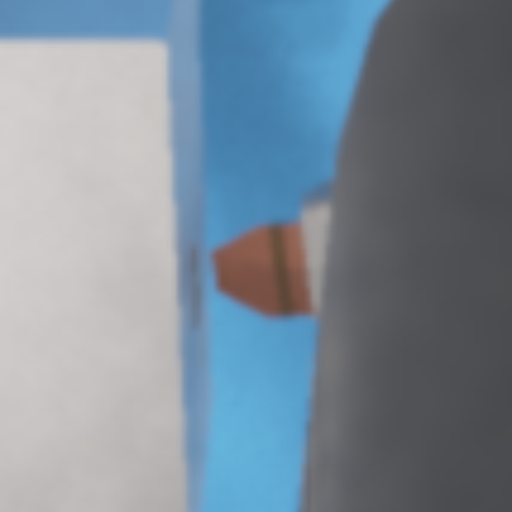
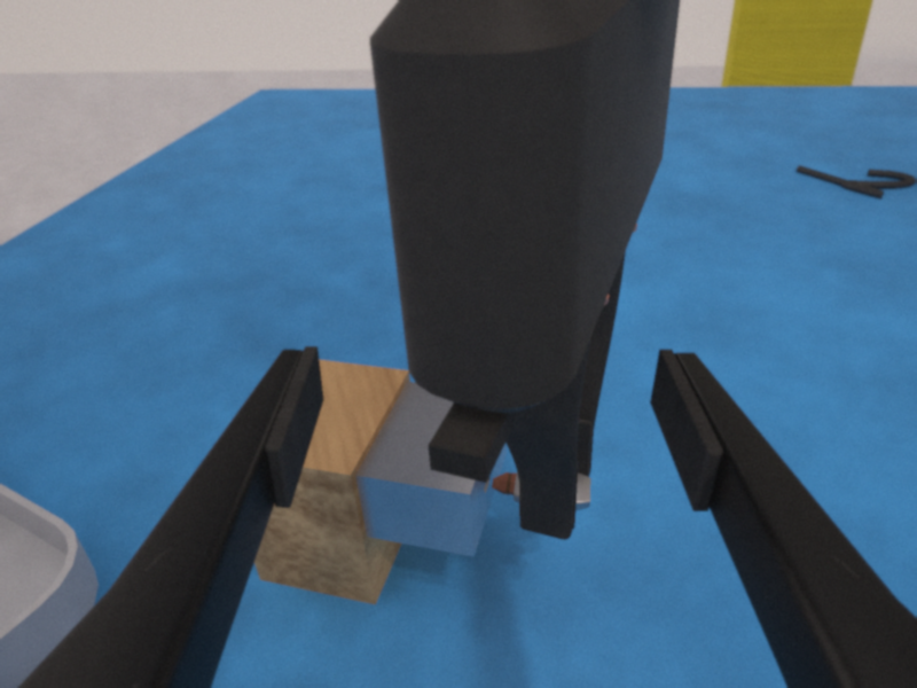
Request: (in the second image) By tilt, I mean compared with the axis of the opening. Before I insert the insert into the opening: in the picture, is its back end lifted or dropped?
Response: Lifted

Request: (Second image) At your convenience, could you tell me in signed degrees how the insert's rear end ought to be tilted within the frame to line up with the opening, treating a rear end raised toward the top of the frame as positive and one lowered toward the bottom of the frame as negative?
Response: -4.2°

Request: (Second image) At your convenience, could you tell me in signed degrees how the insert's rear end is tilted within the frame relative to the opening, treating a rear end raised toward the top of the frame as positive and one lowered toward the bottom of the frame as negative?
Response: +4.2°

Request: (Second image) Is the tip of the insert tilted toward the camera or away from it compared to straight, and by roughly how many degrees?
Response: Toward the camera, 4.0°

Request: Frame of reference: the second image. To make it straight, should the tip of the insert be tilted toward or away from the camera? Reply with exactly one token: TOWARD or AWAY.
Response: AWAY

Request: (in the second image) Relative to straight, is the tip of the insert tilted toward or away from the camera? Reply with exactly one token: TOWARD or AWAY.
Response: TOWARD

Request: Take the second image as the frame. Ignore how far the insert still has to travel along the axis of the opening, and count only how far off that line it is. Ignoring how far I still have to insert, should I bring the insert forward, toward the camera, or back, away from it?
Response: I should bring it forward.

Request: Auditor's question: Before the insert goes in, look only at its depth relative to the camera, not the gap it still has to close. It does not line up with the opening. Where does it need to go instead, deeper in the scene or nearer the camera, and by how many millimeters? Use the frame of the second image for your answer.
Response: Nearer the camera, 1.5 mm
